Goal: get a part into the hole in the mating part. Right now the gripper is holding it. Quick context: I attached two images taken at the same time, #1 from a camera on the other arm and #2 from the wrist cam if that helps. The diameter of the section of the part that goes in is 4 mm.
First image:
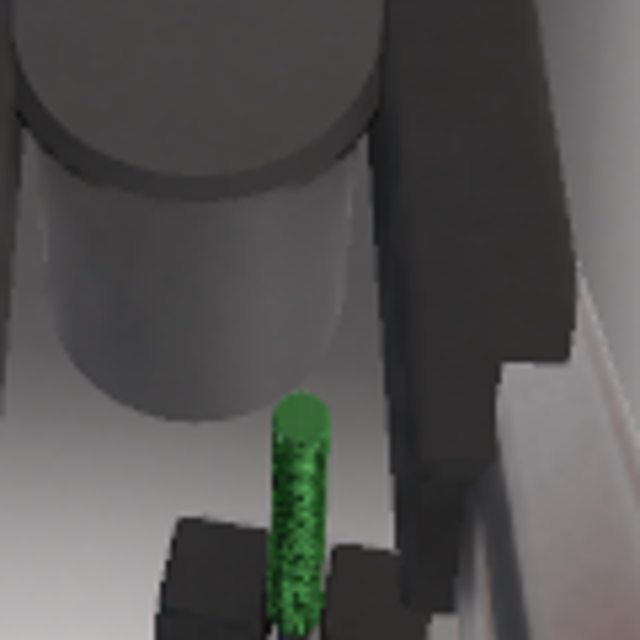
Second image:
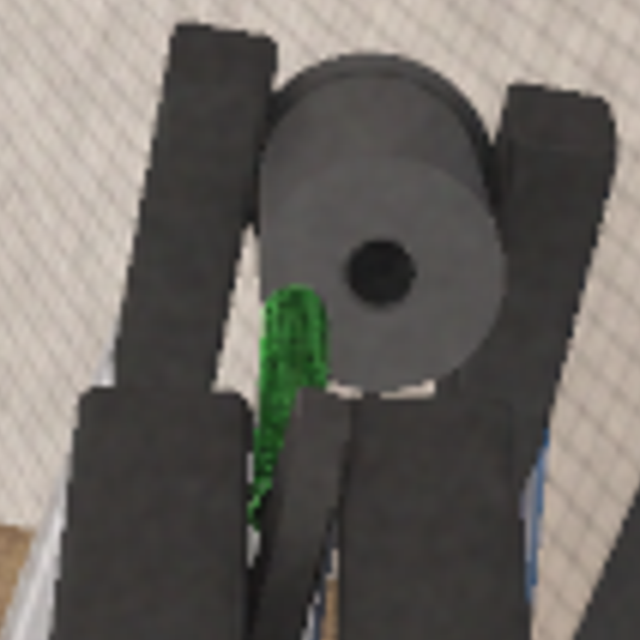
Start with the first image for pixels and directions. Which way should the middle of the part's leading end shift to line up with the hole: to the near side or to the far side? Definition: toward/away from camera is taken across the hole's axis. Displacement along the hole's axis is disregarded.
Near side
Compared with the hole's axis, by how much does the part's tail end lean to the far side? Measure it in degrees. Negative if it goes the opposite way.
+1
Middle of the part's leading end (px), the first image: (301, 417)
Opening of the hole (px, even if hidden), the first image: (194, 281)
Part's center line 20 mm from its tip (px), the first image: (297, 539)
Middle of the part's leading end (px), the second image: (295, 314)
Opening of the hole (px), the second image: (381, 275)
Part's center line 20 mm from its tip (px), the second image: (292, 422)
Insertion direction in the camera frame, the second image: [0.03, -0.21, 0.98]
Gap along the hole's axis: 26.4 mm
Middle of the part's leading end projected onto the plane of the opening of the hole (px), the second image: (291, 198)
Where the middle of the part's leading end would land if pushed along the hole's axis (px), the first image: (316, 216)
